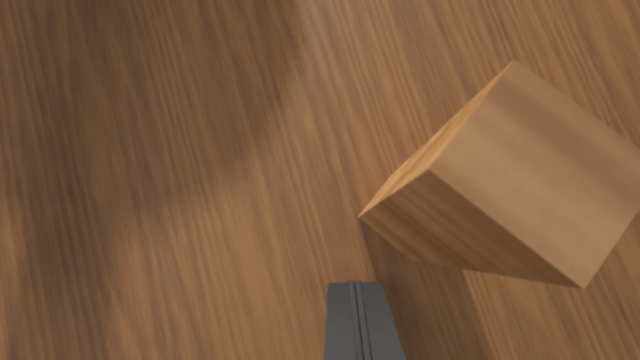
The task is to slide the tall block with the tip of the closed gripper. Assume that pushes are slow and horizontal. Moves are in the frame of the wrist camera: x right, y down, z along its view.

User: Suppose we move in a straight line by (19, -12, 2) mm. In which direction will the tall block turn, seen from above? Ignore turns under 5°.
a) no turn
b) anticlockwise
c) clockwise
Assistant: b
